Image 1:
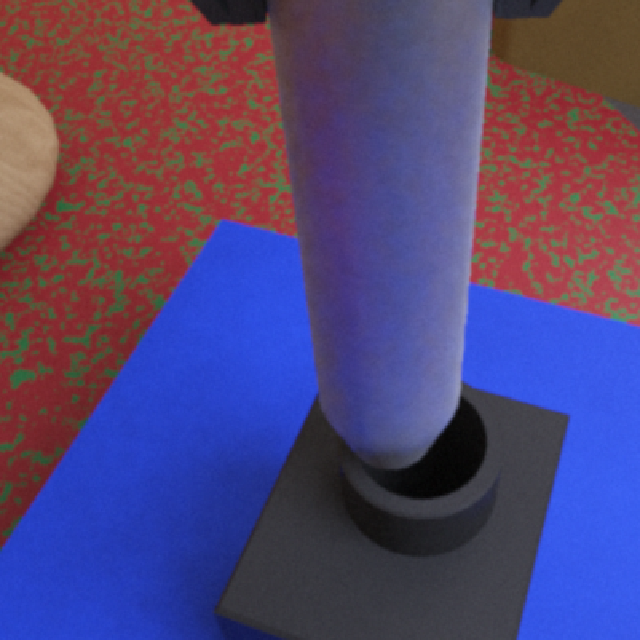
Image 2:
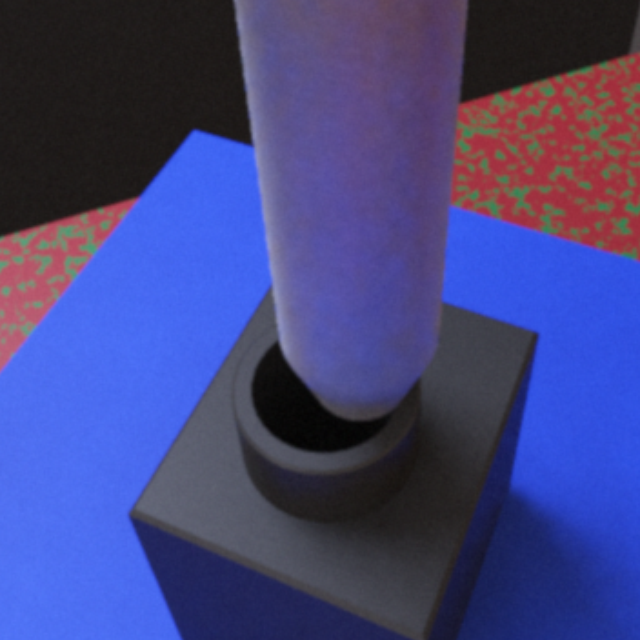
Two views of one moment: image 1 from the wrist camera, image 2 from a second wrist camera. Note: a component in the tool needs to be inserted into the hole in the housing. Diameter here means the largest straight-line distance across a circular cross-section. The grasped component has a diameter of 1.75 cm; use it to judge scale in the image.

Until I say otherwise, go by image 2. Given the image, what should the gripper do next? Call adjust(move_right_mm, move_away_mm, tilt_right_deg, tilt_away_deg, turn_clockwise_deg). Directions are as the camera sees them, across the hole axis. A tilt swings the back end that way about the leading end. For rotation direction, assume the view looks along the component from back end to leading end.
adjust(-4.1, 0.4, 0, 1, 0)
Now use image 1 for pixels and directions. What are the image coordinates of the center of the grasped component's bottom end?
[390, 432]
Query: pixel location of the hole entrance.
[420, 437]
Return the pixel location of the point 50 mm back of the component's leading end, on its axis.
[383, 135]
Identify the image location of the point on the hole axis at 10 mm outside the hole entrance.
[422, 397]
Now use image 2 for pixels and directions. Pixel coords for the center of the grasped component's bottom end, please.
[360, 377]
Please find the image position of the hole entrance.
[326, 385]
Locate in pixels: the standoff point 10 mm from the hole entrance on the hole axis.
[322, 335]
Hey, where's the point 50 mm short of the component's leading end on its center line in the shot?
[352, 39]
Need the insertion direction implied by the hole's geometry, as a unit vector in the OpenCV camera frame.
[0.02, 0.70, 0.72]
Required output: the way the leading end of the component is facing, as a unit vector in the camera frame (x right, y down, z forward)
[0.01, 0.68, 0.73]
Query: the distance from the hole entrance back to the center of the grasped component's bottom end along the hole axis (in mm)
1.7 mm
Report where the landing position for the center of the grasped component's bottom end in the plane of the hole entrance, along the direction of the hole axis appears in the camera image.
[361, 386]
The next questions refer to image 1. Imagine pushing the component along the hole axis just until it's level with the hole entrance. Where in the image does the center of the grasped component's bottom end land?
[390, 438]
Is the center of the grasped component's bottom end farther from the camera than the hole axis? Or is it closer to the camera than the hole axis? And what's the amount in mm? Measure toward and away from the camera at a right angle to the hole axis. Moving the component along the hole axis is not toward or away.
Closer, 0.2 mm
